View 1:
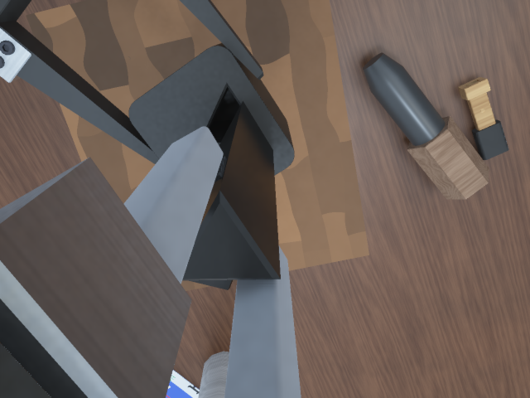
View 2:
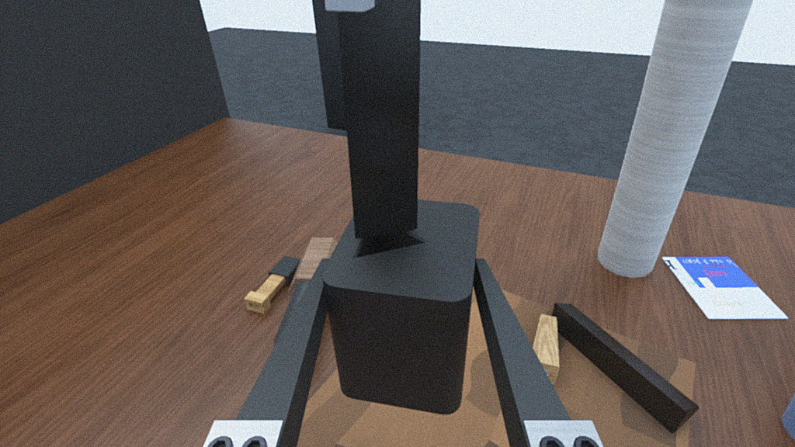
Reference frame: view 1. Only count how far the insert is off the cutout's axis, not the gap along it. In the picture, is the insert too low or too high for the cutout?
It's too low in the picture.

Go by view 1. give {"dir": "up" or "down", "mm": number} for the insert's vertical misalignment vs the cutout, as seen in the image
{"dir": "down", "mm": 4.1}

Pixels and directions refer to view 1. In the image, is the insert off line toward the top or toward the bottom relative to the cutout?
Toward the bottom

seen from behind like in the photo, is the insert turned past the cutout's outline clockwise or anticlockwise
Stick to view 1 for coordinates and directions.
clockwise

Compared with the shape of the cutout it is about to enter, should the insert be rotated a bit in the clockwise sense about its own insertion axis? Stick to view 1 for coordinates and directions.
No

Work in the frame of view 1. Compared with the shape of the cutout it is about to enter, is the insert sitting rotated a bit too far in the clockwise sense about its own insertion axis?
Yes

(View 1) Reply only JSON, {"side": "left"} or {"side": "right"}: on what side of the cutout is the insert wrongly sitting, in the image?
{"side": "right"}

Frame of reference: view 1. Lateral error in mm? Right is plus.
6.2 mm
